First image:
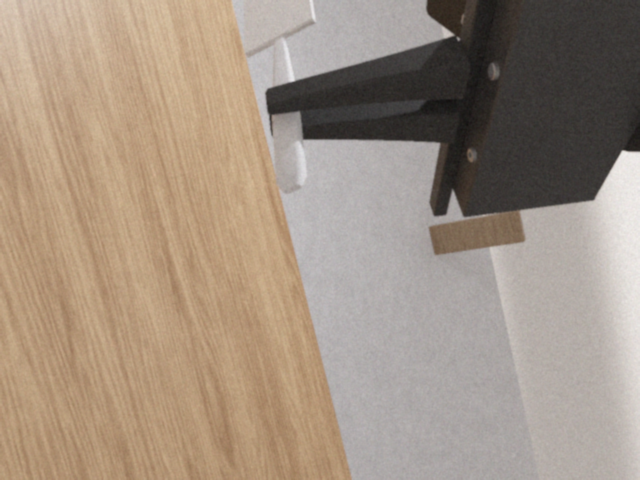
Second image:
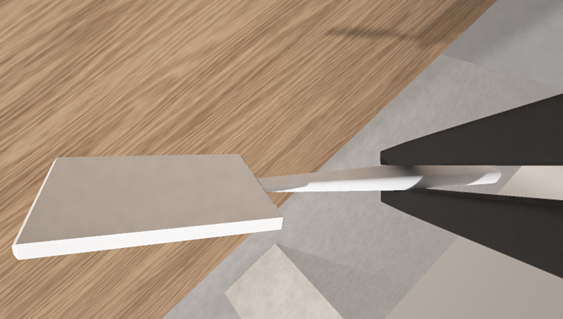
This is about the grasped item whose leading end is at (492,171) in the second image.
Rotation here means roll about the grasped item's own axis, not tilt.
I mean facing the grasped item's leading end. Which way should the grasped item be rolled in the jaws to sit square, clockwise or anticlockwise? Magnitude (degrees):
clockwise, 24°

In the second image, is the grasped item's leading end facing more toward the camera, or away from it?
away

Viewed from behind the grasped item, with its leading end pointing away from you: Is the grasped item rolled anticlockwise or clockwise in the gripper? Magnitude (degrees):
clockwise, 24°

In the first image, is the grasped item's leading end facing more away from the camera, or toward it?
toward

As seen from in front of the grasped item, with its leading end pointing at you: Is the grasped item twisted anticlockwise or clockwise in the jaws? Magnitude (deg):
anticlockwise, 24°

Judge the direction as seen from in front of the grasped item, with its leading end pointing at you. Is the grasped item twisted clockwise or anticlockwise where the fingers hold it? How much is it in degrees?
anticlockwise, 24°
